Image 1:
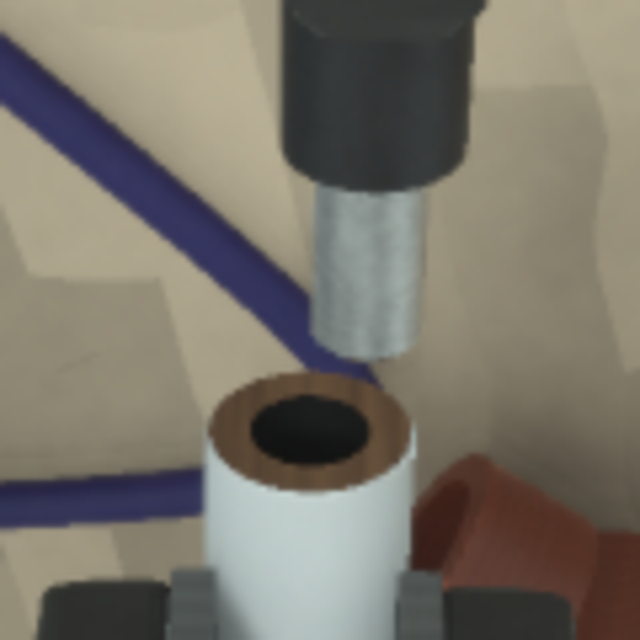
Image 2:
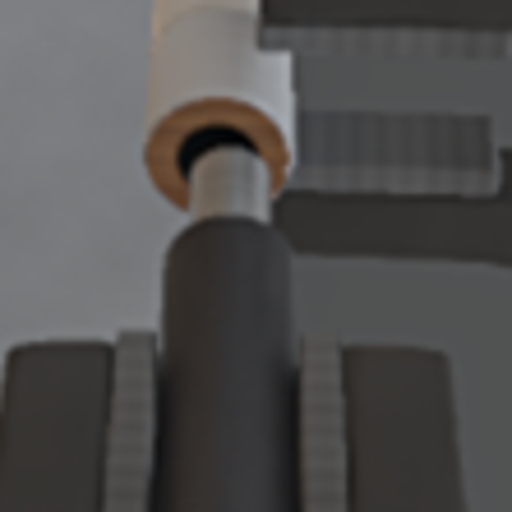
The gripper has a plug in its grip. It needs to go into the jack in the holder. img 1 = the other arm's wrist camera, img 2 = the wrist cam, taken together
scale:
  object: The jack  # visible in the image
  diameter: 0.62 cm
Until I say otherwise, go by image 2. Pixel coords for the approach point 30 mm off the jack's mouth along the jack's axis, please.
x=211, y=424
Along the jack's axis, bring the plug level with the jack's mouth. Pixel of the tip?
x=231, y=127
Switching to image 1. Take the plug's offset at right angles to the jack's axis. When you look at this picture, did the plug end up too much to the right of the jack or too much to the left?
right
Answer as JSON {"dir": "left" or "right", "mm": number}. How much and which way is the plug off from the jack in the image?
{"dir": "right", "mm": 2.7}
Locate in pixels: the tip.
x=365, y=341
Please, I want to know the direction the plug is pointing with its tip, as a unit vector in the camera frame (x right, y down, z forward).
[0.01, 0.74, 0.67]
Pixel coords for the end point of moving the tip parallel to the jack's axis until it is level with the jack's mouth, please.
x=362, y=443
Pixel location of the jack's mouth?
x=310, y=430
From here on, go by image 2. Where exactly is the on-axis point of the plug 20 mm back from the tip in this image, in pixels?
x=227, y=353
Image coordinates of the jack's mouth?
x=217, y=158
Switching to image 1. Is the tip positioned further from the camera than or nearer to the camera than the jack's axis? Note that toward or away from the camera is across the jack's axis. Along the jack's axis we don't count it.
Nearer
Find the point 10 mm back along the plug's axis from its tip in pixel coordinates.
x=372, y=163
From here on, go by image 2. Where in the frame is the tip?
x=230, y=176
